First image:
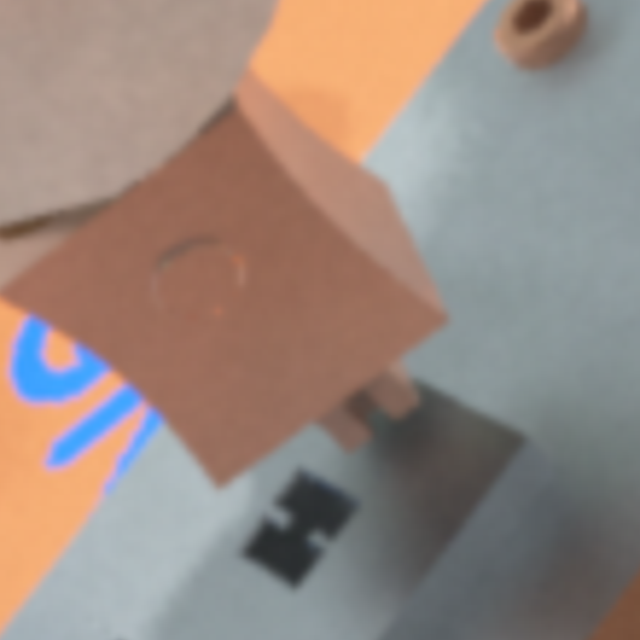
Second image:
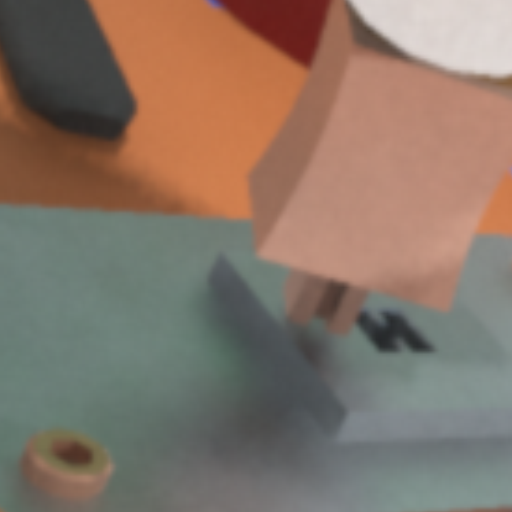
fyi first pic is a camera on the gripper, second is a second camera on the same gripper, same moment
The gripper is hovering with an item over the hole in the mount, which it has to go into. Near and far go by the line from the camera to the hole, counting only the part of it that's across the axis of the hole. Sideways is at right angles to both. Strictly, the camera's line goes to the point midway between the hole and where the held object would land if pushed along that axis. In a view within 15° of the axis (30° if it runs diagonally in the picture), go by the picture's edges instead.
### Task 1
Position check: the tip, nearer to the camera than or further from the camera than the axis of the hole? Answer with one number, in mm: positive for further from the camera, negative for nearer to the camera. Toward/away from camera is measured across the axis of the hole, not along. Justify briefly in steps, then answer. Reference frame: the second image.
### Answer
The second image: tip at (314, 312), hole at (390, 329)
The first image: tip at (373, 400), hole at (297, 527)
Let g be the gap along the axis, d the offset away from the second image's camera, and s the offset to the right in the second image
s ≈ -4.9 mm
In the second image it looks -1.1 mm out along the axis: 0.88 g + 0.47 d + 0.01 s = -1.1
In the first image it looks 1.2 mm out along the axis: 0.76 g - 0.52 d + 0.39 s = 1.2
Solving: g = 1.1 mm, d = -4.3 mm
Answer: -4.3

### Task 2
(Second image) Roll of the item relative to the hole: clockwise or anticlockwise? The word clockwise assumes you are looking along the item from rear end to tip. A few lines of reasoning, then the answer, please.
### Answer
Across its tip, its midline runs from (284, 304) to (344, 320)
Matched to the hole, that would run from (287, 312) to (340, 313)
So it's rolled about 25° clockwise
Answer: clockwise

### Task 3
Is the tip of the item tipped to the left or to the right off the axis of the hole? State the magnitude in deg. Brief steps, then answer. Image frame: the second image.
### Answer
Tip at (314, 312)
10 mm back along its center line: (375, 185)
If it were straight, that would be at (375, 185)
The difference has a component of 0.0 px to the right
At about 16.34 px/mm, that's 0.0 / 16.34 = 0.0 mm
Its rear end leans asin(0.0 / 10) = 0° that way
Answer: 0°
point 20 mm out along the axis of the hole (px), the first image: (13, 279)
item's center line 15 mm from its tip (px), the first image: (172, 209)
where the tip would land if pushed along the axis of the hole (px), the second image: (307, 326)
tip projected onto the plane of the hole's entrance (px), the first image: (388, 413)

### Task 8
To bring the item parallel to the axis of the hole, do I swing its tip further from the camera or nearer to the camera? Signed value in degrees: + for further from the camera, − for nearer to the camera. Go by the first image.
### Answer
0

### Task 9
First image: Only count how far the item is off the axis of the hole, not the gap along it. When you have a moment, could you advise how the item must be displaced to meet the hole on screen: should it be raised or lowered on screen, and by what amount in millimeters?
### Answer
Lowered, 6.5 mm

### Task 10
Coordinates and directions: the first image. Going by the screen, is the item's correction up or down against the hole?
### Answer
The correction is down on the screen.
